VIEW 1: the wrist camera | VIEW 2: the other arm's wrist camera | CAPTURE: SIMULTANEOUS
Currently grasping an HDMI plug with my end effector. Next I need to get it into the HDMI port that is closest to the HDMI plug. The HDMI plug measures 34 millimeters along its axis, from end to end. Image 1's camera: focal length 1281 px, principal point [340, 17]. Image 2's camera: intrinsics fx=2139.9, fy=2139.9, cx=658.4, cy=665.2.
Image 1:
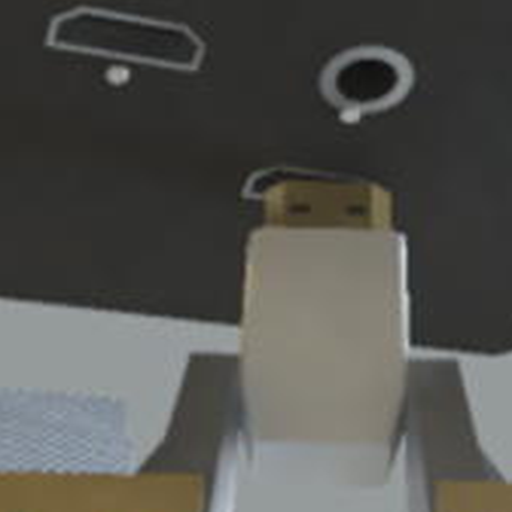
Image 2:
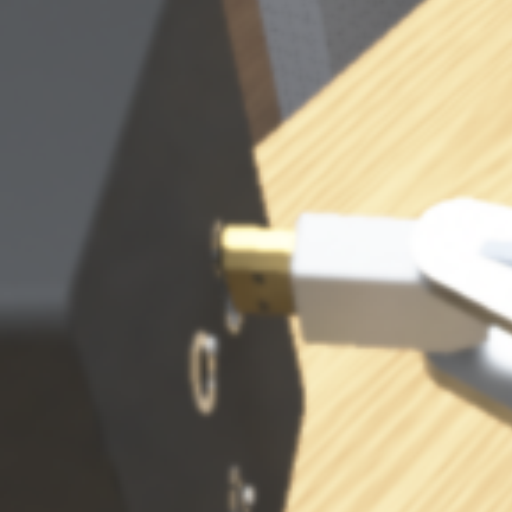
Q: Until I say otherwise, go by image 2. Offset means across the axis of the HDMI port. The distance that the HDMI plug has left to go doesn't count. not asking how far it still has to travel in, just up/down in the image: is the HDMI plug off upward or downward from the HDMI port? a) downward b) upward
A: b
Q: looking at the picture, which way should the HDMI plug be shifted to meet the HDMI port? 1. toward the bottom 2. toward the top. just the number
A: 1
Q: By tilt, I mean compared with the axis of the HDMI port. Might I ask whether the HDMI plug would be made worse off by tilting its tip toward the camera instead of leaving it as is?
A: Yes
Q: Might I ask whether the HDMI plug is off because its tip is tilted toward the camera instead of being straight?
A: Yes
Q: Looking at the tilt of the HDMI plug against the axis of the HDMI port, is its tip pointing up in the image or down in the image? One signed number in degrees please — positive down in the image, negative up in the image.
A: -5
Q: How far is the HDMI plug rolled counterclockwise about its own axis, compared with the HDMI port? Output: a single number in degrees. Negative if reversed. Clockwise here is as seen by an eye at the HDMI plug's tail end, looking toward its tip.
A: +18
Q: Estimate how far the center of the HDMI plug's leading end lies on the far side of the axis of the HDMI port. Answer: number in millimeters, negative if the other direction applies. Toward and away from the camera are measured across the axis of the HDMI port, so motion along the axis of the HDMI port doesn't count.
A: -1.3
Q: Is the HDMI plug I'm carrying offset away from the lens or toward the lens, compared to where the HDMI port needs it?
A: It's offset toward the lens.
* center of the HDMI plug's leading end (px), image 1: [328, 193]
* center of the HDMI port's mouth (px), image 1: [313, 188]
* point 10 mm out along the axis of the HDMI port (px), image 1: [320, 259]
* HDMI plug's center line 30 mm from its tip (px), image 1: [322, 429]
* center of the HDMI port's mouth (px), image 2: [225, 283]
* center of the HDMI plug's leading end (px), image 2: [229, 275]
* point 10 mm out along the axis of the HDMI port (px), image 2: [302, 281]
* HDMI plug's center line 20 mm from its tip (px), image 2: [386, 285]
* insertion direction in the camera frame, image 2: [-1.00, 0.02, 0.04]
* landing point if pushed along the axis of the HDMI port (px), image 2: [223, 275]
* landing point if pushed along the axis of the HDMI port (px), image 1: [327, 187]
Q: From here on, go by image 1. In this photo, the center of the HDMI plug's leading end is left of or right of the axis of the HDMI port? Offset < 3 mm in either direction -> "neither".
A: neither
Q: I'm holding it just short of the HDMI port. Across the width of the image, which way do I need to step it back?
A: To the left.
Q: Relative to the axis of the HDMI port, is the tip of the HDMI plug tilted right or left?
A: right
